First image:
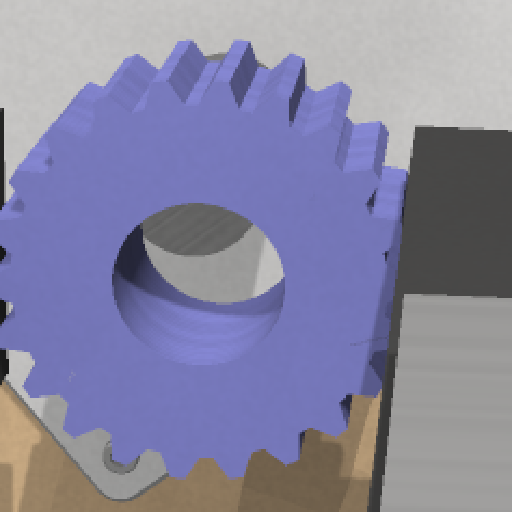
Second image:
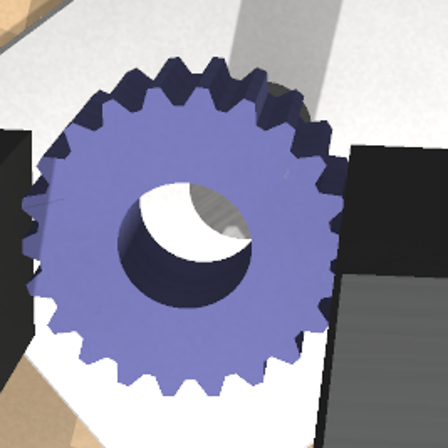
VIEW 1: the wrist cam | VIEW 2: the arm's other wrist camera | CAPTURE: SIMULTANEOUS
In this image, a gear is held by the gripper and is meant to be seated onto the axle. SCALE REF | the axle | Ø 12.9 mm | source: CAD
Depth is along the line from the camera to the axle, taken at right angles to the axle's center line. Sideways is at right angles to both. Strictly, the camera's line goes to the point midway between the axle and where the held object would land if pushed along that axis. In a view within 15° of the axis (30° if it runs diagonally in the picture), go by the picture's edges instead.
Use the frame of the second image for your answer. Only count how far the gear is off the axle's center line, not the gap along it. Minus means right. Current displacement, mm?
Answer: 3.9 mm

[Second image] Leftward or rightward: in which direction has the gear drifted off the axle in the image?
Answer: Leftward
